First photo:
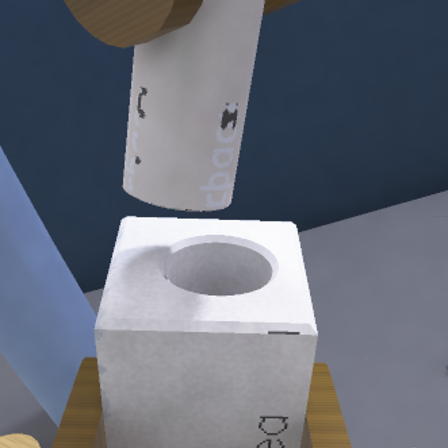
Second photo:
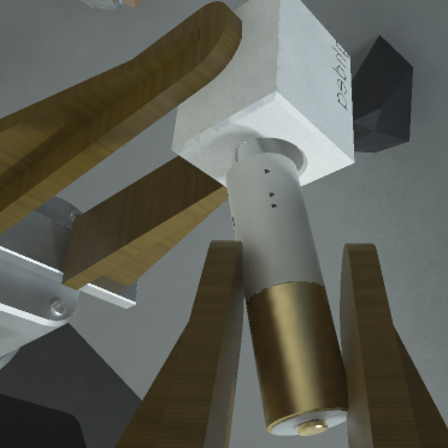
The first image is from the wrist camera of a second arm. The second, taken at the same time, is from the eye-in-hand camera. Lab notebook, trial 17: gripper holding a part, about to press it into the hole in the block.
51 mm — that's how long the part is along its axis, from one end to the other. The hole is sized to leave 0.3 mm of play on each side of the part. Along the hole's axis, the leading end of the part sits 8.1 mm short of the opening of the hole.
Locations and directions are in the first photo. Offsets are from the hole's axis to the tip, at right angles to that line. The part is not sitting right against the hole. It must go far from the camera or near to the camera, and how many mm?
Near to the camera, by 3.2 mm.

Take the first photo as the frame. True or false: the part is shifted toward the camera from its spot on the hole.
False

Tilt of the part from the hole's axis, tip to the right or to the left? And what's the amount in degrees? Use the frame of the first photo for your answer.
left, 7 deg

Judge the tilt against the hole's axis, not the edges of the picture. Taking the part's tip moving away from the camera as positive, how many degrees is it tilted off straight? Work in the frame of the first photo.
-9°

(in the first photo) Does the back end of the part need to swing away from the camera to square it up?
No

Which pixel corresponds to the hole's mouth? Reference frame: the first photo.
(218, 263)

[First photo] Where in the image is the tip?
(177, 195)

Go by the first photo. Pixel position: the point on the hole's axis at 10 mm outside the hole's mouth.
(221, 193)

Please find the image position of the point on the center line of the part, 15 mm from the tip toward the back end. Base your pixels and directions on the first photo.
(192, 72)

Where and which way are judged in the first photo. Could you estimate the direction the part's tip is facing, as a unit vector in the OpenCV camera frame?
[-0.16, 0.85, 0.49]

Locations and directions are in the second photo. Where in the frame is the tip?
(261, 174)

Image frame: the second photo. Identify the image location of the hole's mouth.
(269, 162)

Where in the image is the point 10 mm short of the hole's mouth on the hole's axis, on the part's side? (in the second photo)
(267, 200)

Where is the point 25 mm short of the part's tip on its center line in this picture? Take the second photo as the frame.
(283, 284)

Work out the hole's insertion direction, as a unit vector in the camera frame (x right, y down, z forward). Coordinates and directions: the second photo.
[0.00, -0.87, 0.50]

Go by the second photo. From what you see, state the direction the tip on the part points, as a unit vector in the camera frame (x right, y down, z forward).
[-0.20, -0.85, 0.48]

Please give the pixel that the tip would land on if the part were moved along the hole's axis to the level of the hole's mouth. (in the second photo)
(263, 143)

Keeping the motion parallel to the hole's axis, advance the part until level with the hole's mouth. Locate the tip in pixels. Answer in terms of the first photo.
(177, 250)

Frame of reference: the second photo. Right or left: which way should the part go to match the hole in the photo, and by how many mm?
Right, 1.5 mm

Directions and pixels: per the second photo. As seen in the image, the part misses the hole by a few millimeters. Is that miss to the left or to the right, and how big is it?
To the left, 1.5 mm
